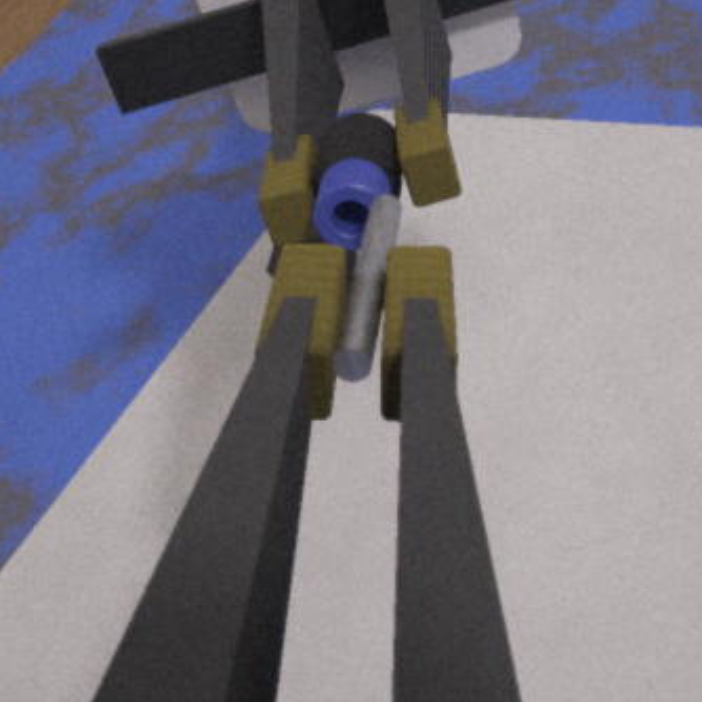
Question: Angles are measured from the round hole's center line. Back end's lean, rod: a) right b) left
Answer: b

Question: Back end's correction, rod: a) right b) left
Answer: a

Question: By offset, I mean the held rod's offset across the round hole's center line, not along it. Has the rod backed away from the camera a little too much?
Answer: No

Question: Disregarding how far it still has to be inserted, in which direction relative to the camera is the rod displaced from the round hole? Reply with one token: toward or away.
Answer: toward

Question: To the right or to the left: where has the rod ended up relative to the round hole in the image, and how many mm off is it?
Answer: To the right, 5 mm

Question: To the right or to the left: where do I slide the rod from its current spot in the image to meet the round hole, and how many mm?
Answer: To the left, 5 mm

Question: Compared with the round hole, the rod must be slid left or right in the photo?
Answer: Left
